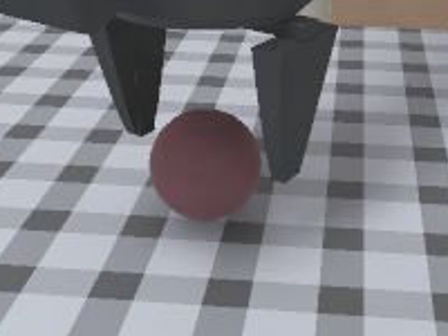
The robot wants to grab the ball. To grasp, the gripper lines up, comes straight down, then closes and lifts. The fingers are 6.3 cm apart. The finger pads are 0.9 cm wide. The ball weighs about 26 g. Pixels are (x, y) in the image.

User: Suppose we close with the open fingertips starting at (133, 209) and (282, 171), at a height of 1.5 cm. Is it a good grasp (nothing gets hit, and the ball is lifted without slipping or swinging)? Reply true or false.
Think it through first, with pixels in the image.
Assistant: Way in: clear.
The fingers overlap it by 2.9 cm from their tips.
Width at the pads: 4.2 cm
Once gripped, the pads press on it about 5° from head-on.
Weight: about 26 g
Center of mass: (206, 164), 0.8 cm horizontally from the middle of where it's gripped
The pads can hold that.
Answer: true
